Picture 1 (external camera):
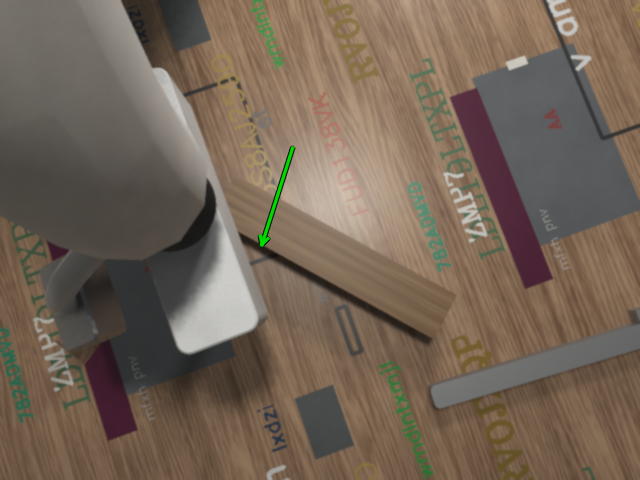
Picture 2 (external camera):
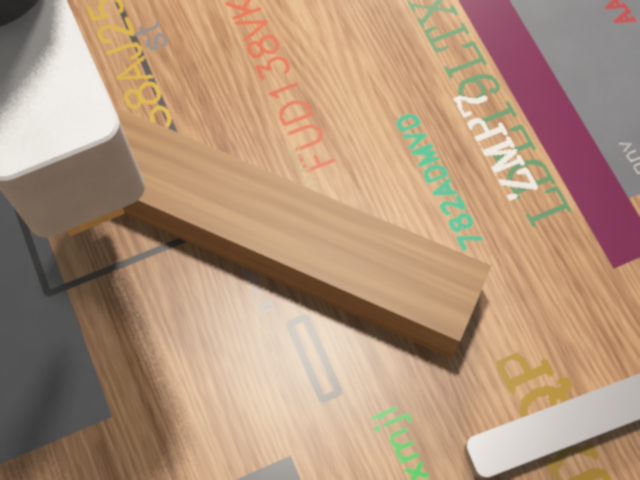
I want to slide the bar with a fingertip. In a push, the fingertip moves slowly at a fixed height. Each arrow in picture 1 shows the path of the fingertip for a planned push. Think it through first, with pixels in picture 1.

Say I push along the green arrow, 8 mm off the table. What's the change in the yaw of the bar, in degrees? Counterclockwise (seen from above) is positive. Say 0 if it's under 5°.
Center of mass: (332, 256)
Path: (292, 147) to (261, 244)
Looking along the push, its line passes 59 mm right of the center of mass.
Pushing on the right turns it counterclockwise.
Answer: 22
